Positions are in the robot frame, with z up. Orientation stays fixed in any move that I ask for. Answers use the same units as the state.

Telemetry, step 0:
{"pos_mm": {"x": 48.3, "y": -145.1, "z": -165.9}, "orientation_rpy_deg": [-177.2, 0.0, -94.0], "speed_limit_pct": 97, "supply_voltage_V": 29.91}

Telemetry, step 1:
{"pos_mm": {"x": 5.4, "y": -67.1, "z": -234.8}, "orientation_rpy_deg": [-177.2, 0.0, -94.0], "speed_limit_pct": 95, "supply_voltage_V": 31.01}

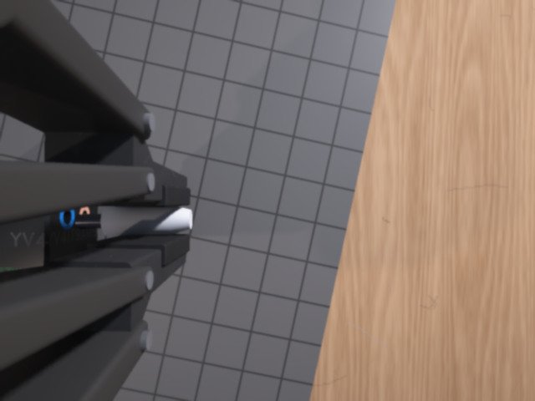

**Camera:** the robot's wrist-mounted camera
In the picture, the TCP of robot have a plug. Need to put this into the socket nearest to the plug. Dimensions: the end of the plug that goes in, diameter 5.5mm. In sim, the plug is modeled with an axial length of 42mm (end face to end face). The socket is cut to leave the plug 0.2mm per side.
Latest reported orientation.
[-177.2, 0.0, -94.0]
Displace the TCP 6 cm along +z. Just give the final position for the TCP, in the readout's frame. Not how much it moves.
{"x": 5.4, "y": -67.1, "z": -174.8}
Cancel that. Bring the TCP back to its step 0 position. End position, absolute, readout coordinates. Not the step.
{"x": 48.3, "y": -145.1, "z": -165.9}
